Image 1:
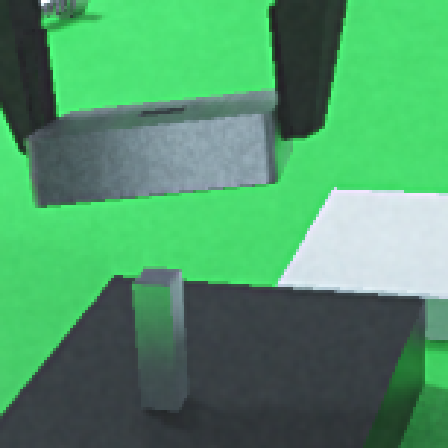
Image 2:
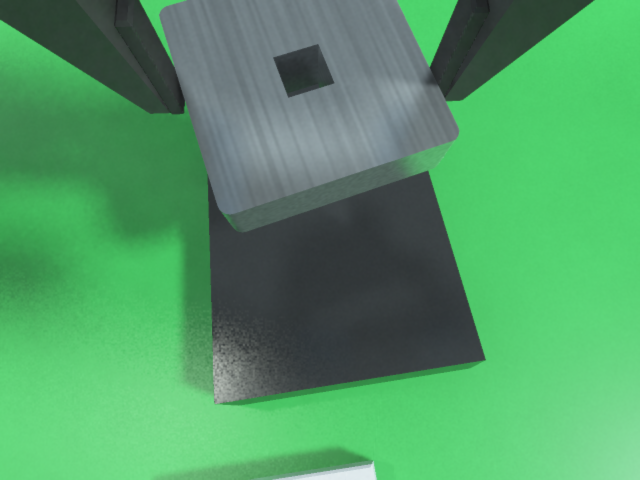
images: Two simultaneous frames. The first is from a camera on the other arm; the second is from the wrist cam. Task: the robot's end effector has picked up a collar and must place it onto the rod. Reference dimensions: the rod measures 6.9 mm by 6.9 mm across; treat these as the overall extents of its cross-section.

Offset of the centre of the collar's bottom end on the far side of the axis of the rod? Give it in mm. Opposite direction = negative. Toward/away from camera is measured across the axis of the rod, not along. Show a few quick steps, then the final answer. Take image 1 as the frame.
Image 1: leading end at (169,177), rod at (156,275)
Image 2: leading end at (305,107), rod at (320,134)
Let g be the gap along the axis, d the offset away from image 1's camera, and s the offset to the right in image 1
s ≈ 3.2 mm
In image 1 it looks 16.6 mm out along the axis: 0.92 g + 0.4 d = 16.6
In image 2 it looks 5.7 mm out along the axis: 0.62 g - 0.75 d - 0.23 s = 5.7
Solving: g = 16.0 mm, d = 4.7 mm
=> 4.7
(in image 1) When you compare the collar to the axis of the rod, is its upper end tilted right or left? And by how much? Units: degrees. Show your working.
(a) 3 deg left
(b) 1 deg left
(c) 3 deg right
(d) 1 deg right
Leading end at (169,177)
10 mm back along its center line: (162,120)
If it were straight, that would be at (165,122)
The difference has a component of 2.9 px left
At about 5.89 px/mm, that's 2.9 / 5.89 = 0.5 mm
Its upper end leans asin(0.5 / 10) = 3° that way, so its leading end points right
=> a
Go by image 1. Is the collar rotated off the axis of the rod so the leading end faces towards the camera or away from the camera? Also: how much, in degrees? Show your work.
If it were straight, the collar would be seen about 70° from end-on
It's seen about 82° from end-on
Its upper end leans 82 - 70 = 12° away from the camera, so its leading end points towards the camera
=> 12 deg towards
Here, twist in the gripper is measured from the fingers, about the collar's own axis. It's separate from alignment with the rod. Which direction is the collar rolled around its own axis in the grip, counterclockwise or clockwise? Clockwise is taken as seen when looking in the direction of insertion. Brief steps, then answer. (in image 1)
Across its leading end, its midline runs from (55,189) to (286,166)
Square in the fingers, that would run from (66,183) to (279,171)
So it's rolled about 17° counterclockwise
=> counterclockwise
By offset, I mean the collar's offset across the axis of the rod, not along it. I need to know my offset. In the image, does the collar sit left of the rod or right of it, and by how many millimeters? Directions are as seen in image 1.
Right of it, 3.2 mm
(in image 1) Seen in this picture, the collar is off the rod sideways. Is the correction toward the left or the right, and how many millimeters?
Toward the left, 3.2 mm
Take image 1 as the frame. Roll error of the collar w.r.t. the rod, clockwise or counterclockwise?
counterclockwise
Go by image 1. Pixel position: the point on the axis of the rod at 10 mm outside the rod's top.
(153,221)
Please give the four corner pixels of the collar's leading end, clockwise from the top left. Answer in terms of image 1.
(31,208), (76,172), (294,149), (278,184)
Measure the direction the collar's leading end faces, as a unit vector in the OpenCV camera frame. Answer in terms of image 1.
[0.13, 0.97, 0.22]
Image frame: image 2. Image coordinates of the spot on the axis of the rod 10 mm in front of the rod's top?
(313,105)
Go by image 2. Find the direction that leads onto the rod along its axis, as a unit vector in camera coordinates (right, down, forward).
[0.14, 0.40, 0.90]
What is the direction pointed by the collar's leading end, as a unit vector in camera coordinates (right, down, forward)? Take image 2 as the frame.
[-0.01, 0.25, 0.97]
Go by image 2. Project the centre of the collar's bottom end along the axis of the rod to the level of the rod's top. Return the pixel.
(317,154)
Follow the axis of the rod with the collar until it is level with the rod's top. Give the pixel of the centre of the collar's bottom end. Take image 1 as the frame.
(174,263)
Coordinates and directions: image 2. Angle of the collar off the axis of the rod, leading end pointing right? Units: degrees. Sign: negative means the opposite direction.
-6
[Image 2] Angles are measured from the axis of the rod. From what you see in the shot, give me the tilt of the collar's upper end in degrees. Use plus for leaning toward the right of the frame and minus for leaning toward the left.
6°
